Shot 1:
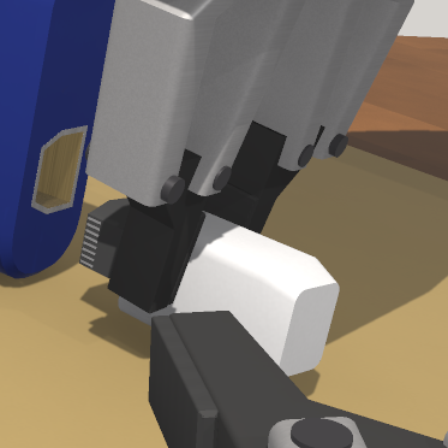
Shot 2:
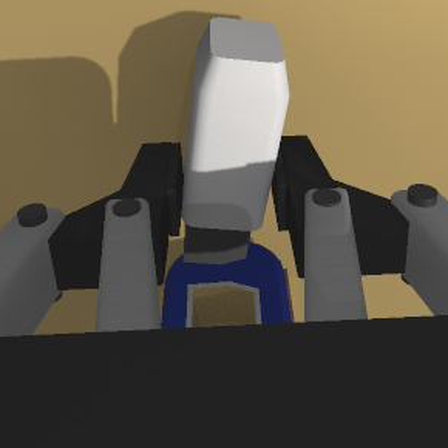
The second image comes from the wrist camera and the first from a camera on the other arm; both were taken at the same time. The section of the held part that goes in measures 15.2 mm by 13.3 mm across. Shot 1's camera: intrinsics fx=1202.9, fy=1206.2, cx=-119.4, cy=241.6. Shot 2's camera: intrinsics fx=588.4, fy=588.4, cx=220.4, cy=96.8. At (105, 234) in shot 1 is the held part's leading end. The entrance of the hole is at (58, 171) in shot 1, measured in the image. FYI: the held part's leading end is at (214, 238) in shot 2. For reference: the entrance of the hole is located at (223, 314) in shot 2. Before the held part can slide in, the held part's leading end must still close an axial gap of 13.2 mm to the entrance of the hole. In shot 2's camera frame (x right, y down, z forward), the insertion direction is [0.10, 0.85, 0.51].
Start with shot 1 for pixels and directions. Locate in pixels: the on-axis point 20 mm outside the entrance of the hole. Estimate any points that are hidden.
(142, 200)

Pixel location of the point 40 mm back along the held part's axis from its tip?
(266, 310)

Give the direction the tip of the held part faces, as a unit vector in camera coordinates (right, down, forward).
[-0.58, -0.34, 0.74]

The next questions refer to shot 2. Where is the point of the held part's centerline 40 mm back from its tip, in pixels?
(238, 82)

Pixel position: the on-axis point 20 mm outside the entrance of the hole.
(214, 247)

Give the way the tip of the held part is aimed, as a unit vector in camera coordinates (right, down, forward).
[-0.12, 0.85, 0.51]

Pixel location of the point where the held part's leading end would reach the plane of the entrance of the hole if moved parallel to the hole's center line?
(220, 280)

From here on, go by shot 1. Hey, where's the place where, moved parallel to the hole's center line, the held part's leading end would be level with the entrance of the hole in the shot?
(52, 214)

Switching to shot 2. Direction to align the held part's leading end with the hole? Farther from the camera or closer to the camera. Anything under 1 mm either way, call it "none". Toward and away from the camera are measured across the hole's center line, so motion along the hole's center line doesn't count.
closer

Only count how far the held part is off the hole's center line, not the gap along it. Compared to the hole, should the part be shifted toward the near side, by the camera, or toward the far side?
Toward the near side, 9.5 mm.

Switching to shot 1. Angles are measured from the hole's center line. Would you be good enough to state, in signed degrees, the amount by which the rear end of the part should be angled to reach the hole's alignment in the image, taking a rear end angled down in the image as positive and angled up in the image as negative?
-4°

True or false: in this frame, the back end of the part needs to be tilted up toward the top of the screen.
True

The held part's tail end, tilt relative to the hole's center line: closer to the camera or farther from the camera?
closer

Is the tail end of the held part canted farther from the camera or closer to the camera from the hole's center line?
closer
